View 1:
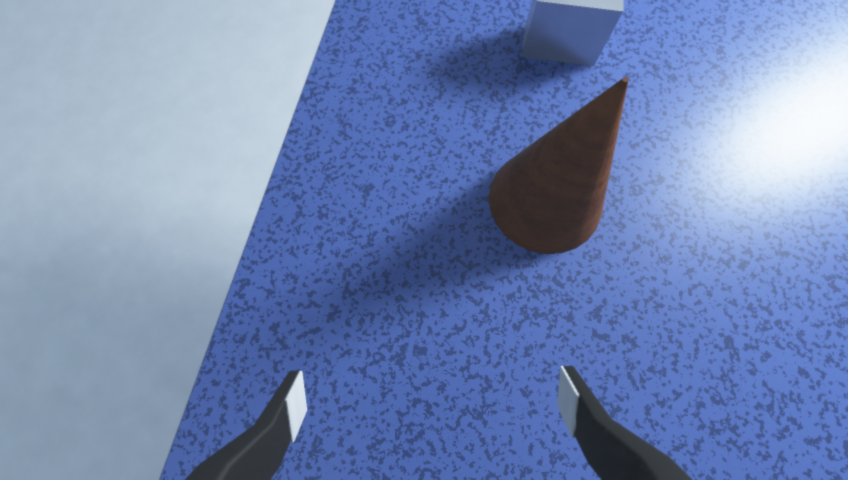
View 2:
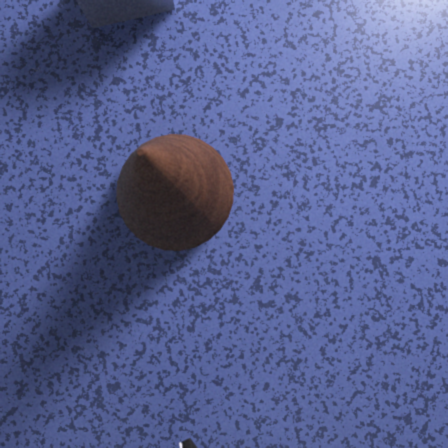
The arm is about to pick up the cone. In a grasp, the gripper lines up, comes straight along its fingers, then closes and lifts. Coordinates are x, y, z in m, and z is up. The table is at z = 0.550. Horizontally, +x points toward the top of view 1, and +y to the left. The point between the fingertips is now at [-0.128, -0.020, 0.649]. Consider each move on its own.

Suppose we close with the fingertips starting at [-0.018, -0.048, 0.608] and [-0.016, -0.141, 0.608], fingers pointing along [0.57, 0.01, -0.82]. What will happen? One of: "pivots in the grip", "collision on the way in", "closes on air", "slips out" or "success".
success

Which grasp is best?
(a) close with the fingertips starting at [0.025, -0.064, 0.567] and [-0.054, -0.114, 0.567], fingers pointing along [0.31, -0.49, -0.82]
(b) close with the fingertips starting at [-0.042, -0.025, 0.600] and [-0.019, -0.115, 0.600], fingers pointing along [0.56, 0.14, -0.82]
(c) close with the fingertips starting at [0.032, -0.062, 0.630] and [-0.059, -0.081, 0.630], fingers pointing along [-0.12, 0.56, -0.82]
(a)

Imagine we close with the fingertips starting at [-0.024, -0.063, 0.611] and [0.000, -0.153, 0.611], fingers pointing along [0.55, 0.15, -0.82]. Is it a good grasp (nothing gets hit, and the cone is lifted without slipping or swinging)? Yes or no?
Yes
